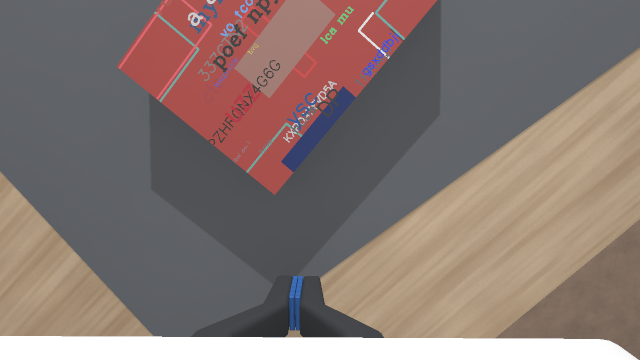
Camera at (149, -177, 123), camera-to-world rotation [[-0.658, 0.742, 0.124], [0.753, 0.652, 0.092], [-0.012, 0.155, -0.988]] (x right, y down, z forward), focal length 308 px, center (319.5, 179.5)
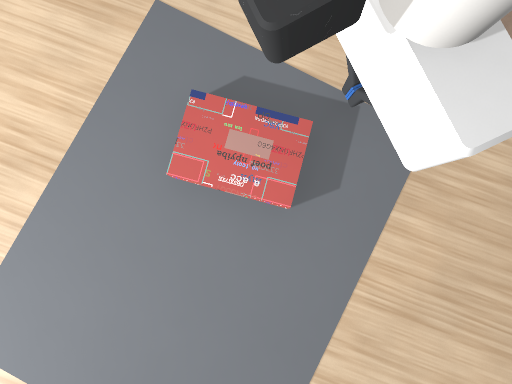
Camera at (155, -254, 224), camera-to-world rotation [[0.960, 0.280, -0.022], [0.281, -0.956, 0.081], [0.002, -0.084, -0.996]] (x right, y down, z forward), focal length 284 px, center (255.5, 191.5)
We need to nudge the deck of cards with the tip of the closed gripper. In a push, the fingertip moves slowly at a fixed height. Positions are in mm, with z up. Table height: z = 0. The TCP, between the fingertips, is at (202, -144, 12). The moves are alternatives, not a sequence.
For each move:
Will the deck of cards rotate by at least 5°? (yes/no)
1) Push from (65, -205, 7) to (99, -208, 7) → no
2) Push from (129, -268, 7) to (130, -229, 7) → no
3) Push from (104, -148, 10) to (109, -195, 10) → yes
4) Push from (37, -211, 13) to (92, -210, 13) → no
